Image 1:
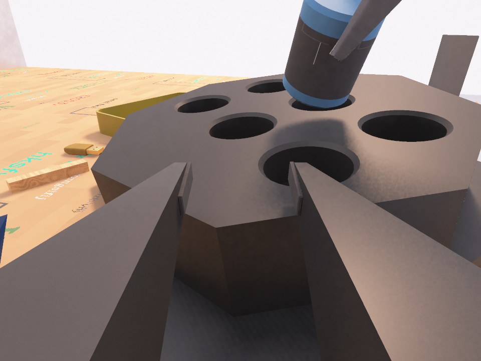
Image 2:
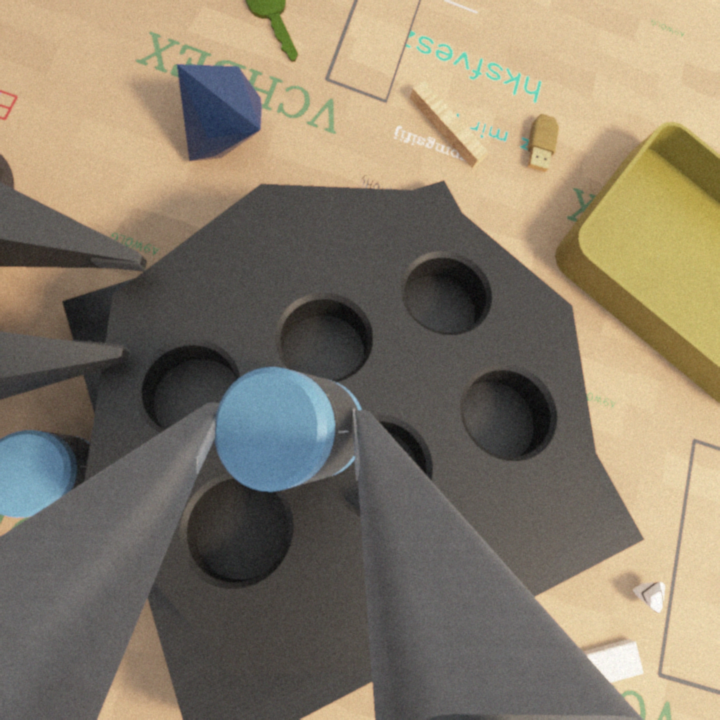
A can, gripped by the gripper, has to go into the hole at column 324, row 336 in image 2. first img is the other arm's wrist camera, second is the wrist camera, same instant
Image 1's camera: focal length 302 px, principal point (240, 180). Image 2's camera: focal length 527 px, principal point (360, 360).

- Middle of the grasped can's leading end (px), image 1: (314, 89)
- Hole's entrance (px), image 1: (240, 124)
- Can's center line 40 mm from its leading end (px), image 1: (343, 10)
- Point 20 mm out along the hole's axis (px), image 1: (236, 88)
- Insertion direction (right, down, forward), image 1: [0.11, 0.85, 0.51]
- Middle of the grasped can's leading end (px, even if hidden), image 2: (319, 427)
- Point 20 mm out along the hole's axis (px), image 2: (325, 317)
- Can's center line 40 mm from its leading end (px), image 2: (271, 428)
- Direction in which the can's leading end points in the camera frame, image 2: [0.27, 0.12, 0.96]
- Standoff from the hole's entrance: 14.0 mm
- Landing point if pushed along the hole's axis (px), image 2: (318, 435)
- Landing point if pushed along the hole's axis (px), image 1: (314, 115)
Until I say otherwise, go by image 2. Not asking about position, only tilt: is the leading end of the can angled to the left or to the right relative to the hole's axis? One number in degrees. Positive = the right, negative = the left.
20
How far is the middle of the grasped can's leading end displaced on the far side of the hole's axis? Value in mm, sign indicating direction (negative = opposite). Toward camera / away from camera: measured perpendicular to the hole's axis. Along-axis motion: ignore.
-41.0
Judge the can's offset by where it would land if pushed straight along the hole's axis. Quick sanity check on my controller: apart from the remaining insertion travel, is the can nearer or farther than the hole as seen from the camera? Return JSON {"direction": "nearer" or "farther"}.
{"direction": "nearer"}
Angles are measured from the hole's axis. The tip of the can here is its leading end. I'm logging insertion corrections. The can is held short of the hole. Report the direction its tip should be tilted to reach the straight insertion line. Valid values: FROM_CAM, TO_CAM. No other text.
TO_CAM
